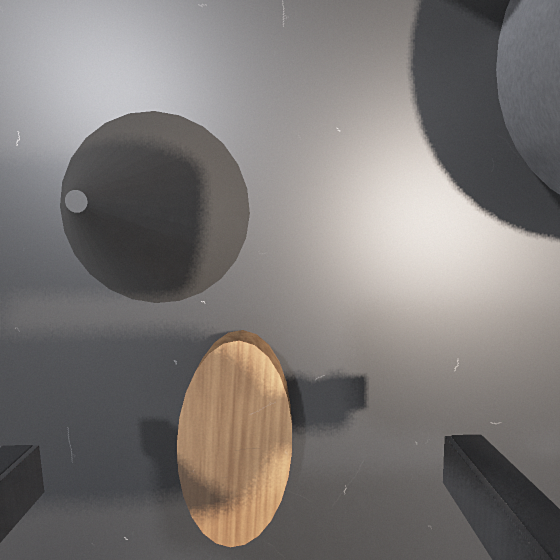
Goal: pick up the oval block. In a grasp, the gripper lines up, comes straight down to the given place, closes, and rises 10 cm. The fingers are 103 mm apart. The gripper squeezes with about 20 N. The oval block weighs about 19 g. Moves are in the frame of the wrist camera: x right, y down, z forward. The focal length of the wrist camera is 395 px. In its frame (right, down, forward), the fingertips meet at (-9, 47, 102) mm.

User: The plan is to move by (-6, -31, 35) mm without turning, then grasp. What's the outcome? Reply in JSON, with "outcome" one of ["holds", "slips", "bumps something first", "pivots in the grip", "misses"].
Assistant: {"outcome": "slips"}
